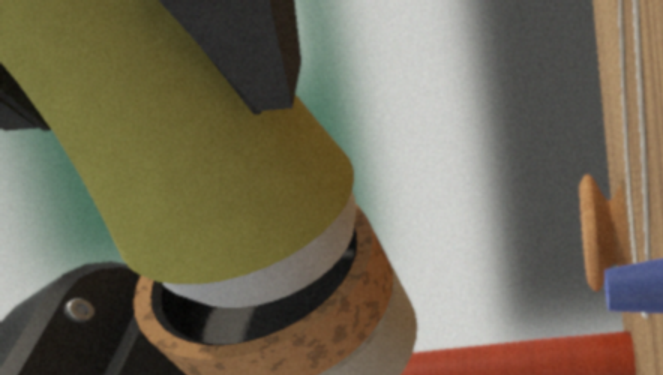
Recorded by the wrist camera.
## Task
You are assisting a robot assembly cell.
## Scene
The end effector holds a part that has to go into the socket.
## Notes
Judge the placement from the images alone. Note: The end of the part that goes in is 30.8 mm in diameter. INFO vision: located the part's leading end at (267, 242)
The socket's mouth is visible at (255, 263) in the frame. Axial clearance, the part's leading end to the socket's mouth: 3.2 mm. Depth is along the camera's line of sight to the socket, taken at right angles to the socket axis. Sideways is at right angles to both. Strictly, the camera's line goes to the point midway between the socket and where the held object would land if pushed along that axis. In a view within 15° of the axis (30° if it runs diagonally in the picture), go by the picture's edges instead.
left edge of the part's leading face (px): (181, 286)
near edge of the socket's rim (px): (294, 318)
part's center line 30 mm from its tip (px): (148, 65)
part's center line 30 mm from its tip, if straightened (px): (144, 70)
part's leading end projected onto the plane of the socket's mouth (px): (277, 256)
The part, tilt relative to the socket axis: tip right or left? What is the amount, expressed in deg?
left, 1 degree
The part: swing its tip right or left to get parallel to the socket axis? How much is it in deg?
right, 1 degree
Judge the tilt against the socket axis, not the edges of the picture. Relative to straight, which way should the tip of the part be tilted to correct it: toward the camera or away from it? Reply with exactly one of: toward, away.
away
